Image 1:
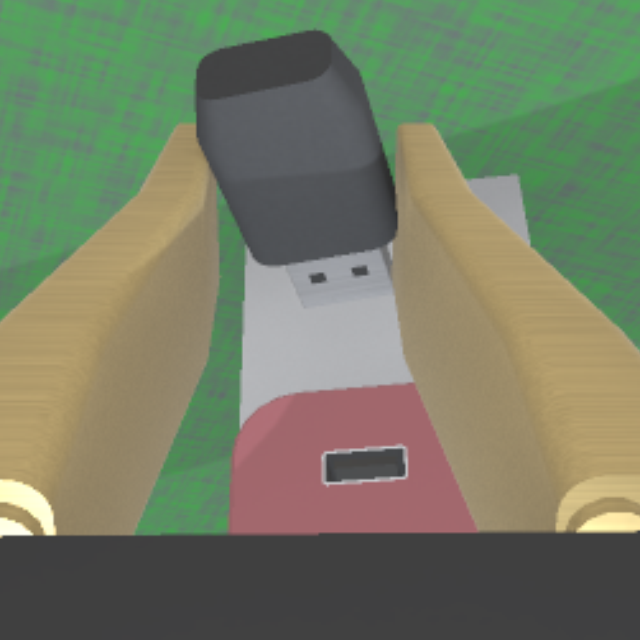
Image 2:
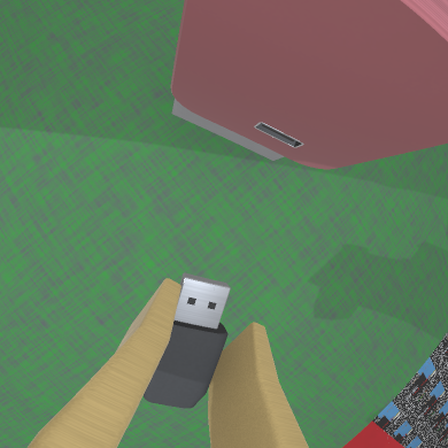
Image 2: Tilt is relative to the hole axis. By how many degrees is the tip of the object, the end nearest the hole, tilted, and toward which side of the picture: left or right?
6° to the left
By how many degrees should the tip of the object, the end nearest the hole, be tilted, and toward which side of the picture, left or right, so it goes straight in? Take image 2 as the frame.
6° to the right
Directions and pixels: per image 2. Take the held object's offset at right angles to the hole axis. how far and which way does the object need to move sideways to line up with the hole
3.3 mm right
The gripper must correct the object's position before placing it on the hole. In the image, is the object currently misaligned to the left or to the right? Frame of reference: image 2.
To the left
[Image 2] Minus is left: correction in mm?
3.3 mm
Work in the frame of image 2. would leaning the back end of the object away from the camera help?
no
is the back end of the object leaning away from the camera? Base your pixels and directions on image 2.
yes
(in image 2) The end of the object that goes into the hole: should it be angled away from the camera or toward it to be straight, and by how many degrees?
Away from the camera, 4°
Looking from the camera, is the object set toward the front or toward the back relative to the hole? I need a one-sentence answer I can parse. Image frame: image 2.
It is set toward the back.
